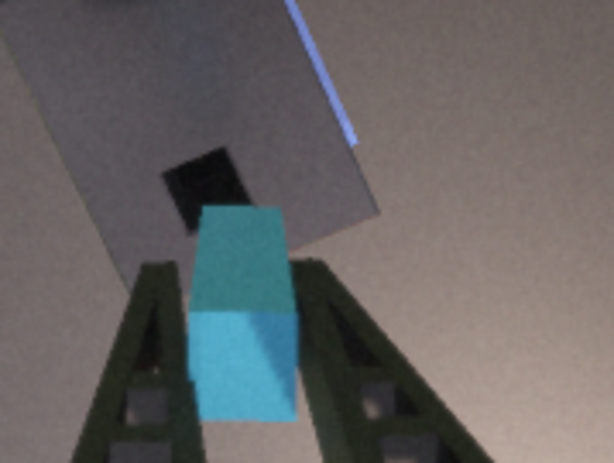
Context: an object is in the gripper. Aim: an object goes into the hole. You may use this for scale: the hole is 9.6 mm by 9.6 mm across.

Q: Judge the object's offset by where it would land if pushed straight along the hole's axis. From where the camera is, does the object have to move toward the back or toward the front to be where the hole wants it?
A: back
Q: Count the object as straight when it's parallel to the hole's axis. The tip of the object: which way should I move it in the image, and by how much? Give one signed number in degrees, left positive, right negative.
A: 3°
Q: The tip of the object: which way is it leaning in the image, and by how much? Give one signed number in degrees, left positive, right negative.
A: -3°
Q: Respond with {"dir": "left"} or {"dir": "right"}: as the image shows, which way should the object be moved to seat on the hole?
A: {"dir": "left"}
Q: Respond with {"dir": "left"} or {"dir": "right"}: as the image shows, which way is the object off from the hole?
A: {"dir": "right"}
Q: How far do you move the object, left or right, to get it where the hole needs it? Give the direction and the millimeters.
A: 3 mm left
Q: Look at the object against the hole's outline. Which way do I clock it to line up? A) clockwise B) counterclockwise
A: B
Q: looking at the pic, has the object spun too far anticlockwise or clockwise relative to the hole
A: clockwise
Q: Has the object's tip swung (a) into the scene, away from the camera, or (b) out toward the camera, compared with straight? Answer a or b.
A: a
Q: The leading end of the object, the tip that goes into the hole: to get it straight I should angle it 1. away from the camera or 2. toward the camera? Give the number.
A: 2
